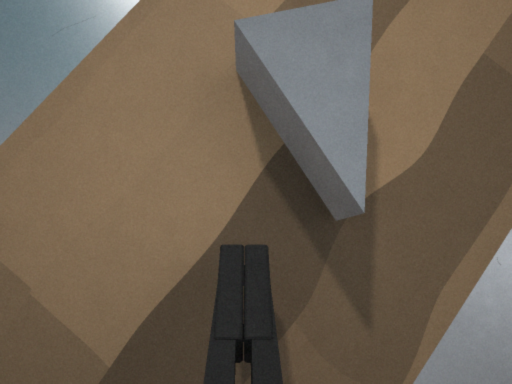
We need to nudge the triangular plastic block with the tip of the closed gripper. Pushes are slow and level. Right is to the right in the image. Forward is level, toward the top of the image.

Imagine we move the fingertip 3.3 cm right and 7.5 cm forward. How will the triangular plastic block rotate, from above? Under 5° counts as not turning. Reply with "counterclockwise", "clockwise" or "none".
counterclockwise

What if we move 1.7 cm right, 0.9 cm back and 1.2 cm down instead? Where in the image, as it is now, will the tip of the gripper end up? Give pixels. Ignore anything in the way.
(281, 278)
